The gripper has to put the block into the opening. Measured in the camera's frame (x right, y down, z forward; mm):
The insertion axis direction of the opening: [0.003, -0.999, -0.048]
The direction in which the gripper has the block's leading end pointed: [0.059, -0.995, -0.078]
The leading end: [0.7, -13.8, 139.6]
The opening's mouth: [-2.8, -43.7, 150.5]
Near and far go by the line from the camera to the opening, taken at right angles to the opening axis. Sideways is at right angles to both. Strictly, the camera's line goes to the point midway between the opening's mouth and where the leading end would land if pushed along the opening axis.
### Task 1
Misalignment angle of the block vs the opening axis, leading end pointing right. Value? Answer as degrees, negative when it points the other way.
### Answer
+3
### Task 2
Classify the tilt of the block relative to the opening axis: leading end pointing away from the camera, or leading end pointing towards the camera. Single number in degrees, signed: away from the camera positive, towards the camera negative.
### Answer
-2
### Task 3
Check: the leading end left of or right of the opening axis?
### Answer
Right
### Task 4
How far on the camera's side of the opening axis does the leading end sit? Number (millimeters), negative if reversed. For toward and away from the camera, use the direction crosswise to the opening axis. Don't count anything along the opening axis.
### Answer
+12
